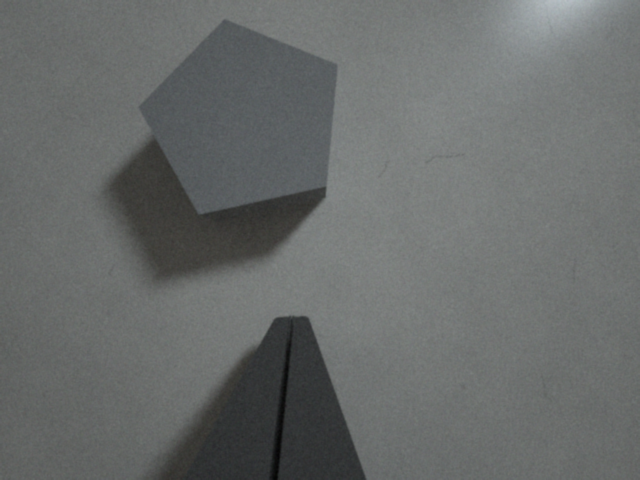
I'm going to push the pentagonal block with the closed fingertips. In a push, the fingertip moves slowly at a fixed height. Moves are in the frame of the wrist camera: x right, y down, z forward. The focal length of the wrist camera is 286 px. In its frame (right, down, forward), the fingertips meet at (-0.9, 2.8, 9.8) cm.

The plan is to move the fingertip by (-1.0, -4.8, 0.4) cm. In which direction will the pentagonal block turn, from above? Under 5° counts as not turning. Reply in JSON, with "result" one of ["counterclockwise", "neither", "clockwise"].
{"result": "neither"}
